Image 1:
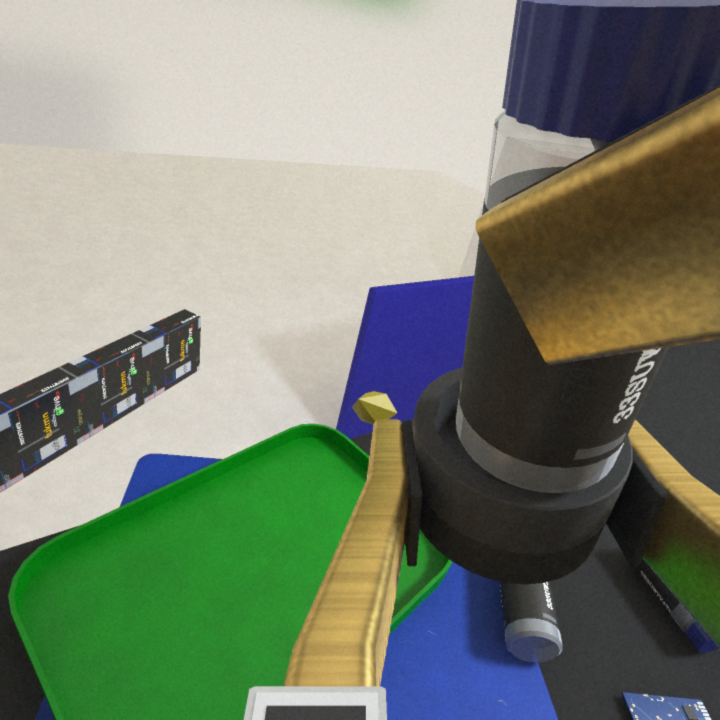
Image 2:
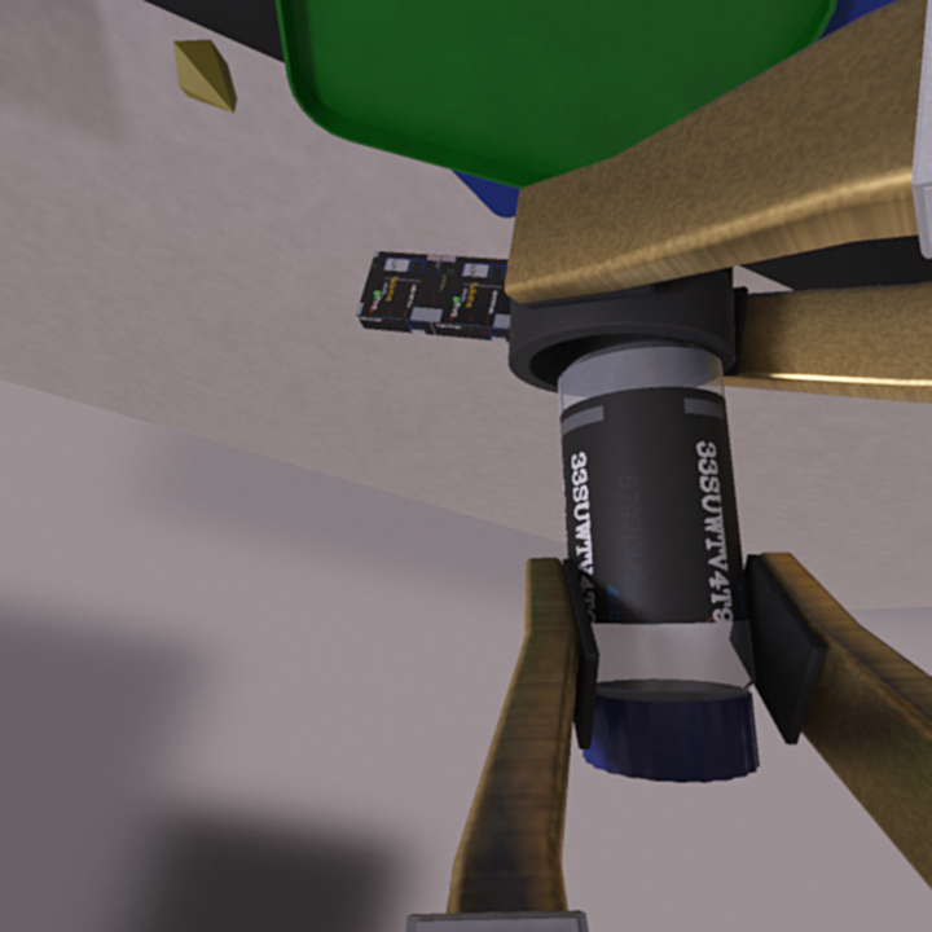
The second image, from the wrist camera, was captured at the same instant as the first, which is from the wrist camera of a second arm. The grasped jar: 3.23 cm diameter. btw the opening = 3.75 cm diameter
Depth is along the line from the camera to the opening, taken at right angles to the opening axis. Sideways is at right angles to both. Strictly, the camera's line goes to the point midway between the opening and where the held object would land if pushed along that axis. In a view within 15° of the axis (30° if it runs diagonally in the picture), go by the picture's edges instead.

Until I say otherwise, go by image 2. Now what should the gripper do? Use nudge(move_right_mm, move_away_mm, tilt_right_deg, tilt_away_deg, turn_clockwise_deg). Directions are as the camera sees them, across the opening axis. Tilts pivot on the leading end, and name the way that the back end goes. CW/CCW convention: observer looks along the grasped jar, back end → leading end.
nudge(-4.1, 3.2, -5, 0, 0)
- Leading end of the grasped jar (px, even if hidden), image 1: (531, 434)
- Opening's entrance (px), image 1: (518, 422)
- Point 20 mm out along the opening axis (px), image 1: (537, 348)
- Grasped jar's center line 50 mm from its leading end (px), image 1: (595, 206)
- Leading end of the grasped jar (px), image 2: (636, 367)
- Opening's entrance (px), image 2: (616, 367)
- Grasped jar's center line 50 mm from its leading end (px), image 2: (656, 617)
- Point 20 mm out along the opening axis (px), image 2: (615, 459)
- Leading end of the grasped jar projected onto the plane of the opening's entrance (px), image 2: (636, 361)
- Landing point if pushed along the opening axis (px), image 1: (530, 438)
